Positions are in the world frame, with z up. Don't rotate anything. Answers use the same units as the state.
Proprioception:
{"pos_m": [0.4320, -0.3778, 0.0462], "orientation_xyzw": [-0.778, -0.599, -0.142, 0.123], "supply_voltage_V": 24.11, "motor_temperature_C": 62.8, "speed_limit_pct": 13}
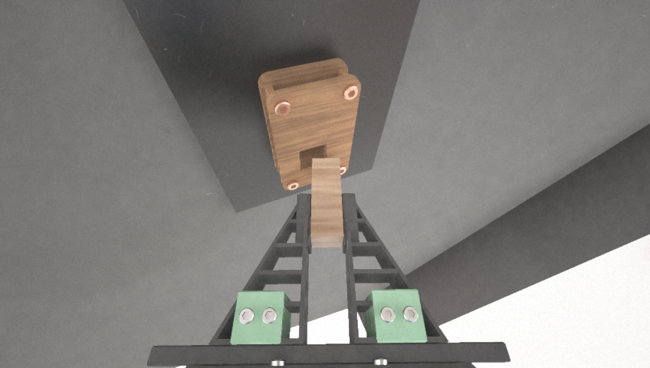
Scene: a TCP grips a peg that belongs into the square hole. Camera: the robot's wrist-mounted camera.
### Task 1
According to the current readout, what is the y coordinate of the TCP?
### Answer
-0.3778
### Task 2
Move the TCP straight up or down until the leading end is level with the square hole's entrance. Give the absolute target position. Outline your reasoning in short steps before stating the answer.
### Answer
Now at [0.4320, -0.3778, 0.0462]
Move by [0.0000, 0.0000, -0.0032]
x: 0.4320 + 0.0000 = 0.4320
y: -0.3778 + 0.0000 = -0.3778
z: 0.0462 - 0.0032 = 0.0430
=> [0.4320, -0.3778, 0.0430]
